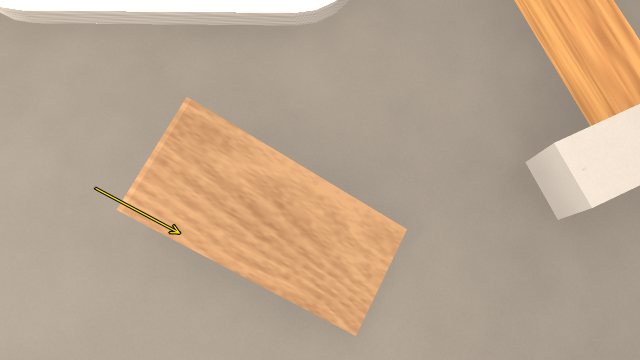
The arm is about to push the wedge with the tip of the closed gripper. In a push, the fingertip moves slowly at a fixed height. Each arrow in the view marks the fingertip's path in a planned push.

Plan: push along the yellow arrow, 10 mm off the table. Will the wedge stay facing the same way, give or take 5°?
No
